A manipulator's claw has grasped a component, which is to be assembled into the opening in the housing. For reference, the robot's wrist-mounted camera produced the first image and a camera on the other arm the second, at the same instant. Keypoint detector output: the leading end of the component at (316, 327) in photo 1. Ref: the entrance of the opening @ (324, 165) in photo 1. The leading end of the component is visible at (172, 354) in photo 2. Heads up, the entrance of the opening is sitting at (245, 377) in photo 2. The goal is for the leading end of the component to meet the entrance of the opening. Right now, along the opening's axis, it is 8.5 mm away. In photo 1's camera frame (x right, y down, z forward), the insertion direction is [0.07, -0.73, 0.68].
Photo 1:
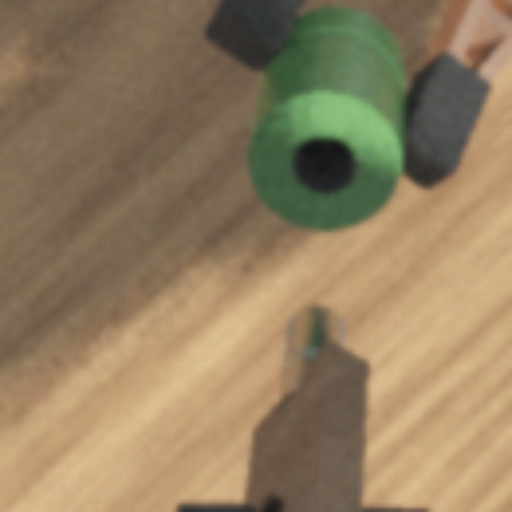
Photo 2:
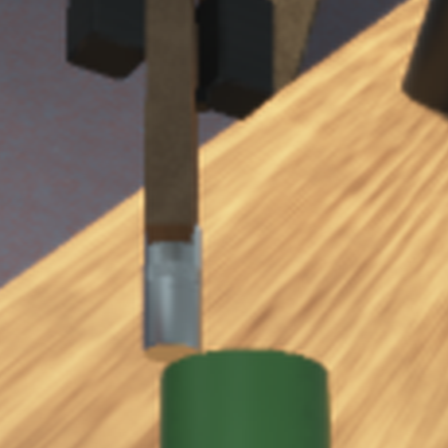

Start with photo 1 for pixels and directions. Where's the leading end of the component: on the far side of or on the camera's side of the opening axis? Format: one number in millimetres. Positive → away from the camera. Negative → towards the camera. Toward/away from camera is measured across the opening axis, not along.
17.9
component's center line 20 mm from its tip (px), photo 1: (306, 433)
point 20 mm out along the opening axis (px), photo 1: (314, 261)
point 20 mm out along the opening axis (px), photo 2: (244, 211)
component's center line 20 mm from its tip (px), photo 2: (173, 205)
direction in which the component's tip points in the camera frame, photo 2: [0.01, 0.97, -0.23]
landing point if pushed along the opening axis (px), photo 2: (171, 419)
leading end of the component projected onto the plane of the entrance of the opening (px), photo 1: (320, 287)
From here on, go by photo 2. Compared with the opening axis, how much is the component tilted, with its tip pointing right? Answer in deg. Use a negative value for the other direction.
0
